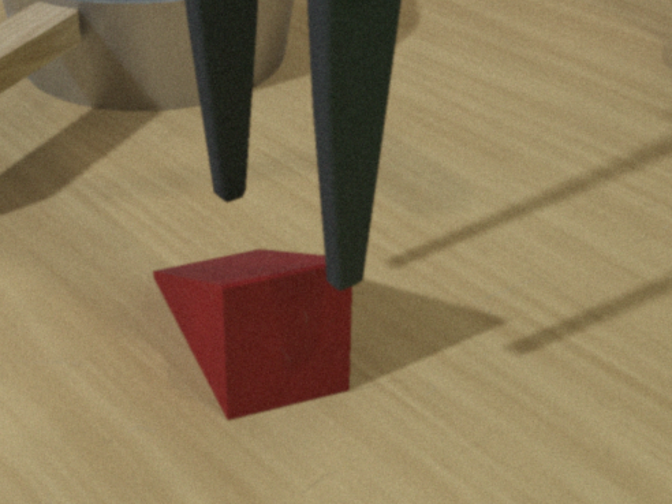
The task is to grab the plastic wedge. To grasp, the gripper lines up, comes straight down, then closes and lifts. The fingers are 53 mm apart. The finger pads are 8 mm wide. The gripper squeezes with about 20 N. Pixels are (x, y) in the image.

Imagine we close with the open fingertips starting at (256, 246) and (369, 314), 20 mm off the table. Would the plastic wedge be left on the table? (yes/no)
yes
